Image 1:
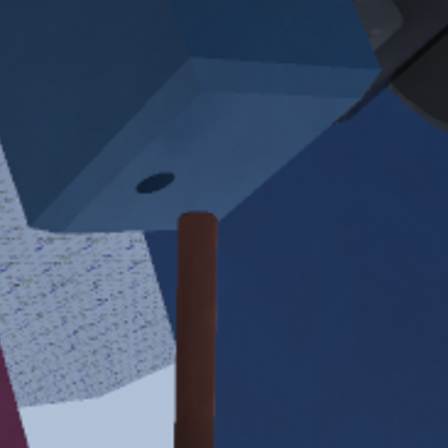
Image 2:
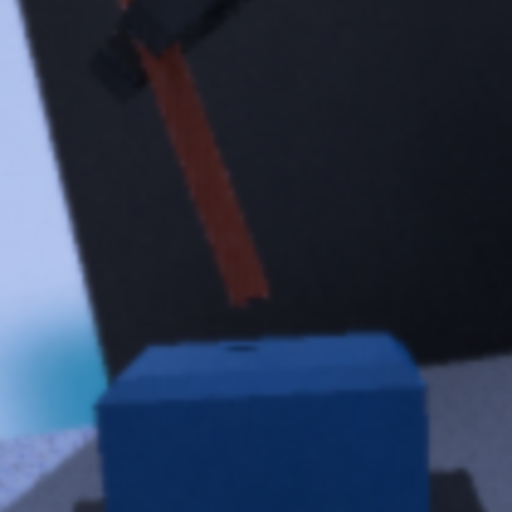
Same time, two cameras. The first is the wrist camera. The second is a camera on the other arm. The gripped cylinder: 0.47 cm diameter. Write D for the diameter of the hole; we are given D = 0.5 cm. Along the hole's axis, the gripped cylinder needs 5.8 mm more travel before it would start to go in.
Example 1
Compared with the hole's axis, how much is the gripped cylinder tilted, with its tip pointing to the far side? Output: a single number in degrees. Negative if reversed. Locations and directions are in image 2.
-14
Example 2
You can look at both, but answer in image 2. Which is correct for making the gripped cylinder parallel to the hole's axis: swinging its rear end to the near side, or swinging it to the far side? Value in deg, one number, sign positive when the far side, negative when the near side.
-14
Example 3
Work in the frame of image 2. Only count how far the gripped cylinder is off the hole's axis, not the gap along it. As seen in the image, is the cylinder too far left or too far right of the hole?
Too far right
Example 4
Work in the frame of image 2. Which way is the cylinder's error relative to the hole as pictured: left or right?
Right
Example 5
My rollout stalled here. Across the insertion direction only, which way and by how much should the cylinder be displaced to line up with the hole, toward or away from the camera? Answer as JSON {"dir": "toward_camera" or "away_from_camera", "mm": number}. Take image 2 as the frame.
{"dir": "away_from_camera", "mm": 2.7}
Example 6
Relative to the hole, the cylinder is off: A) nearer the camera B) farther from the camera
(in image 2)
A
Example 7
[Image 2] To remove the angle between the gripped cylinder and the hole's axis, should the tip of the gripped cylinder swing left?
yes
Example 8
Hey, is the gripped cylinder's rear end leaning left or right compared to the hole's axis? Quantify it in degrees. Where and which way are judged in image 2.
16° left
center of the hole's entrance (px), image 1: [155, 183]
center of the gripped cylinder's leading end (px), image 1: [197, 216]
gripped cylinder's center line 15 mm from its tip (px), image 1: [195, 340]
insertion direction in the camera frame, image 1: [-0.32, -0.92, 0.22]
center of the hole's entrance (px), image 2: [239, 348]
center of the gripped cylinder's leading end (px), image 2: [252, 301]
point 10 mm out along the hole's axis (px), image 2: [233, 266]
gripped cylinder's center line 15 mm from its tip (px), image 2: [209, 183]
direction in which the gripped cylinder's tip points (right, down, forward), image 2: [0.35, 0.94, 0.05]
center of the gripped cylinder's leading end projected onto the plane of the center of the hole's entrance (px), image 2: [256, 350]
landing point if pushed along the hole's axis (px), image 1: [181, 173]
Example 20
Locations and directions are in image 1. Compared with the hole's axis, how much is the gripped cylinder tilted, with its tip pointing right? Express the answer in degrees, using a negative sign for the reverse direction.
+21
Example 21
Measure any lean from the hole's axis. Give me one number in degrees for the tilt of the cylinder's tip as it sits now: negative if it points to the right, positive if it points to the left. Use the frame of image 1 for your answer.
-21°
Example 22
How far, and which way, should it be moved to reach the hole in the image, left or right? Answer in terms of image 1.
3.4 mm left
